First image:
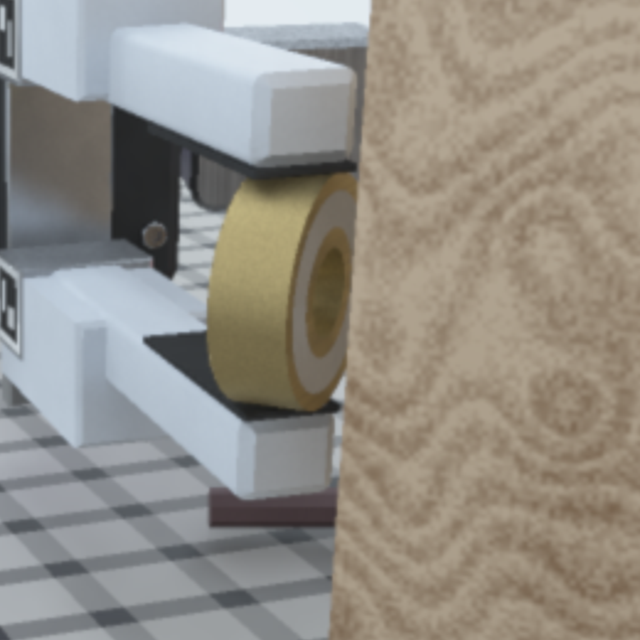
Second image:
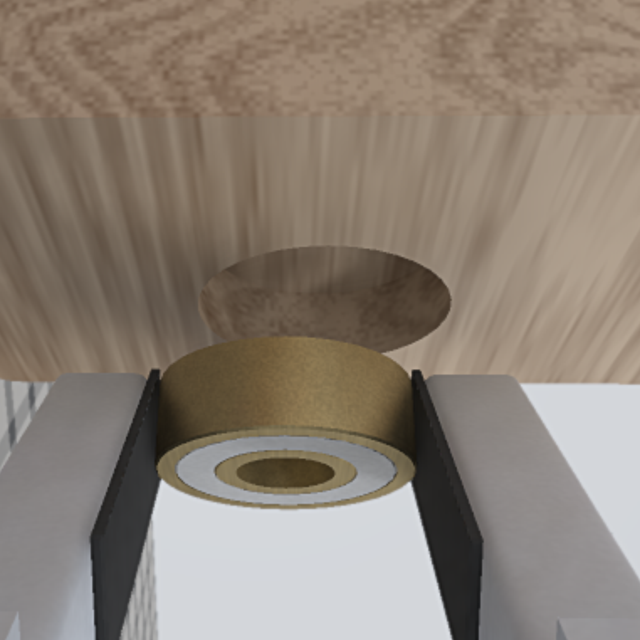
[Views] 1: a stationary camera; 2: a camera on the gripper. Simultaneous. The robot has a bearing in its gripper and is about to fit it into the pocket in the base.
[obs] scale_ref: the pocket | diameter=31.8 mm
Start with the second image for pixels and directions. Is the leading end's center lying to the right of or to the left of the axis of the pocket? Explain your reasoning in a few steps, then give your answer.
Leading end at (285, 389), pocket at (323, 309)
Gap along the axis ≈ 9.8 mm
Pushed straight in, it lands at (285, 318)
Its miss has a component of 38.4 px left
Scale that way ≈ 7.86 px/mm
Offset = 38.4 / 7.86 = 4.9 mm
Answer: Left
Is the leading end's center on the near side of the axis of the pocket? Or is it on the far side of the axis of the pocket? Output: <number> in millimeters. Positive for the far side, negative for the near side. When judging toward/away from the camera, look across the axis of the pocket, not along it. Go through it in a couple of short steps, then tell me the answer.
Leading end at (285, 389), pocket at (323, 309)
Gap along the axis ≈ 9.8 mm
Pushed straight in, it lands at (285, 318)
Its miss has a component of 8.9 px to the far side
Scale that way ≈ 3.51 px/mm
Offset = 8.9 / 3.51 = 2.5 mm
Answer: 2.5
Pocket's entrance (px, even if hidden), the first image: (413, 258)
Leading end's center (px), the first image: (329, 292)
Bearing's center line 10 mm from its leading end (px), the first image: (256, 285)
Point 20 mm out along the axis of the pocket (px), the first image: (263, 245)
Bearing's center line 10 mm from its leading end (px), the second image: (285, 468)
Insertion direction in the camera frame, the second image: [0.02, -0.87, 0.50]
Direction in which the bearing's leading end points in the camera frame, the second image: [0.02, -0.87, 0.50]
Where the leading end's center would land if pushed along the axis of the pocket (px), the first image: (404, 300)
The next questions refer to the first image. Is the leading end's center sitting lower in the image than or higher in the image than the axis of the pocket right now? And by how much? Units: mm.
5.3 mm lower
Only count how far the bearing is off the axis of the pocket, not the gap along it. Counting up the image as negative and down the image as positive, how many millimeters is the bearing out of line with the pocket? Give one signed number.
+5.3 mm
